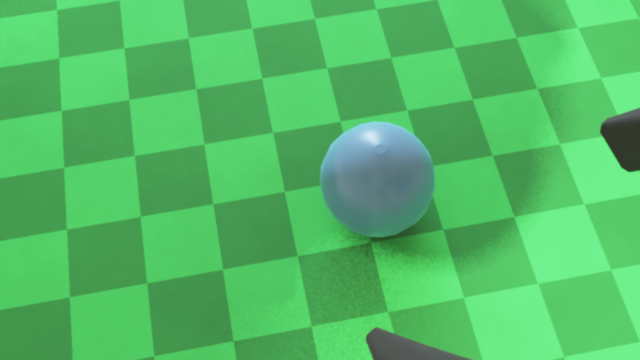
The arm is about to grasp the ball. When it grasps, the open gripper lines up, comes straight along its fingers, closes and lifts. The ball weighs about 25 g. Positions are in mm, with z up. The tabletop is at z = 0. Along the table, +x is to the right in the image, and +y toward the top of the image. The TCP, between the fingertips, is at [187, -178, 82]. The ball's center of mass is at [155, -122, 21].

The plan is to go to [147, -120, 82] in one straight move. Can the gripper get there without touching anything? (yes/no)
yes
